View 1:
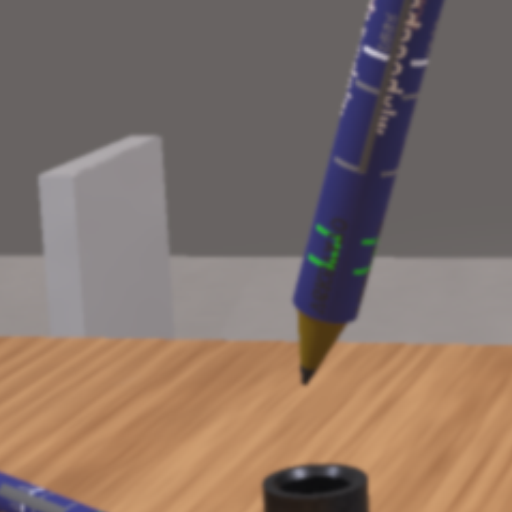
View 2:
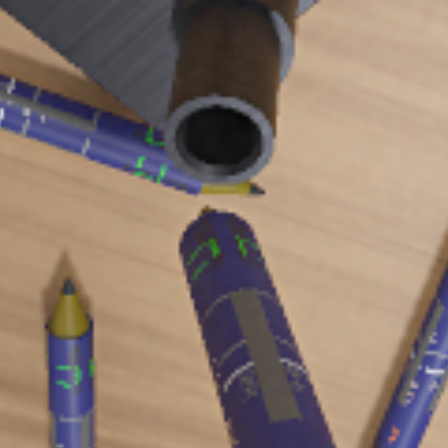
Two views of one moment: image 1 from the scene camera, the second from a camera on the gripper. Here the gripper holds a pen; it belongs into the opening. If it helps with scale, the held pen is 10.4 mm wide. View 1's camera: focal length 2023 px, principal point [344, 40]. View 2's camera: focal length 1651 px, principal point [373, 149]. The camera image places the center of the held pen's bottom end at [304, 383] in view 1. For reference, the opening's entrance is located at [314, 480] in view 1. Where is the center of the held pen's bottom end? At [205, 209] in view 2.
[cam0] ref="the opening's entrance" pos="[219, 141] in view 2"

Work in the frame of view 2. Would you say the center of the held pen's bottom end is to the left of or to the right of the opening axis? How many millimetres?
0.7 mm left

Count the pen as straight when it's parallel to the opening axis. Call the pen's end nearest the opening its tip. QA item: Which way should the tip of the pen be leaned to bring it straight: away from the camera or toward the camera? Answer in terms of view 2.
The tip should be leaned 18° toward the camera.

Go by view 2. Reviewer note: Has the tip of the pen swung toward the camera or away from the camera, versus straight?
The tip has swung 18° away from the camera.

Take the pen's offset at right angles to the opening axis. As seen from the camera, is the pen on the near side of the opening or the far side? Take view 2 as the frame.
far

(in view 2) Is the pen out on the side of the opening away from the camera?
Yes
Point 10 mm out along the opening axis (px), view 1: [311, 417]
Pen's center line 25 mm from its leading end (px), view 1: [343, 238]
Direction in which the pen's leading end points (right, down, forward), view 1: [-0.24, 0.93, 0.27]
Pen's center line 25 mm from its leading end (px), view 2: [230, 284]
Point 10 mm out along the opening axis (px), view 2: [213, 183]
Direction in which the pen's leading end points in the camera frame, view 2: [-0.22, -0.35, 0.91]
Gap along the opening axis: 15.2 mm
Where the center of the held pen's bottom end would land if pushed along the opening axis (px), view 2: [214, 144]
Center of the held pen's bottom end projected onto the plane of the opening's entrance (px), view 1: [310, 479]
